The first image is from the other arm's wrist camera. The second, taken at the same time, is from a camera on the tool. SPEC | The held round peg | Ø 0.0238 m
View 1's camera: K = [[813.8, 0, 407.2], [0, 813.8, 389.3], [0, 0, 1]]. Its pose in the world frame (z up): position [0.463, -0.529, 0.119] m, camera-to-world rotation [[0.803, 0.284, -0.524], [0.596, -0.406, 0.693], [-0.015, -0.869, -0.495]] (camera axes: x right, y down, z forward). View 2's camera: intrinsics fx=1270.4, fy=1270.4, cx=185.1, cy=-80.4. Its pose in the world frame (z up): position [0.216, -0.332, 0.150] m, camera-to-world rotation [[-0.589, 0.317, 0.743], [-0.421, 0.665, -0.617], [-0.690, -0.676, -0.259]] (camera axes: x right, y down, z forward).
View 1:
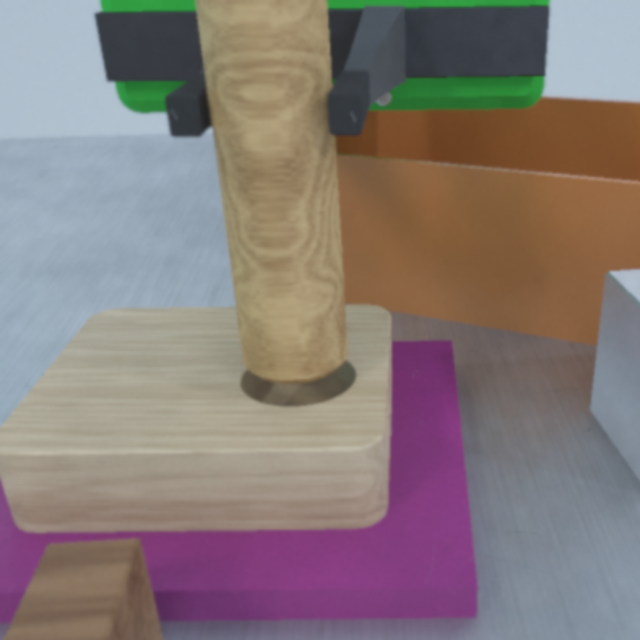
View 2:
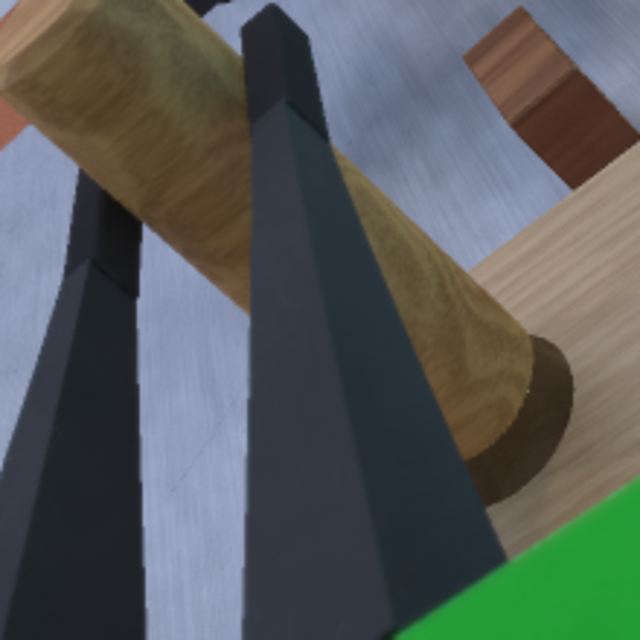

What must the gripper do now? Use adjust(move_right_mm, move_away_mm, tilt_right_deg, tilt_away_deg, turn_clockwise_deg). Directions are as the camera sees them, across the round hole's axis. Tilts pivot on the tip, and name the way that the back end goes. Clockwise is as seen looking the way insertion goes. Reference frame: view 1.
adjust(0.2, 0.9, 0, 0, 0)
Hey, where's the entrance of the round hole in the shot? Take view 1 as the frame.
(298, 377)
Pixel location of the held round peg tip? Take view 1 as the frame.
(296, 362)
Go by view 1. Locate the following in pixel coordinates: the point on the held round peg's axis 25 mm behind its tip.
(286, 258)
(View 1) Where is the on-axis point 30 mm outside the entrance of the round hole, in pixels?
(287, 254)
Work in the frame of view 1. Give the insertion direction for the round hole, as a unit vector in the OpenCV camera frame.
[0.02, 0.87, 0.50]
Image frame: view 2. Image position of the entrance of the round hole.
(491, 418)
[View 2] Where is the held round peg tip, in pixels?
(470, 395)
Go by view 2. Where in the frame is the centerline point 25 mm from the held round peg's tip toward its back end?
(352, 286)
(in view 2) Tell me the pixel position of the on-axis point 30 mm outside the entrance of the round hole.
(349, 288)
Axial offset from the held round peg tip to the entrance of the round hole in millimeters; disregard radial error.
4 mm
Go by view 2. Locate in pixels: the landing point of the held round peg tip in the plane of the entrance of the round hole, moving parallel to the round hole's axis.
(490, 413)
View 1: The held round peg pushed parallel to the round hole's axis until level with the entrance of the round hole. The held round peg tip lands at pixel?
(298, 379)
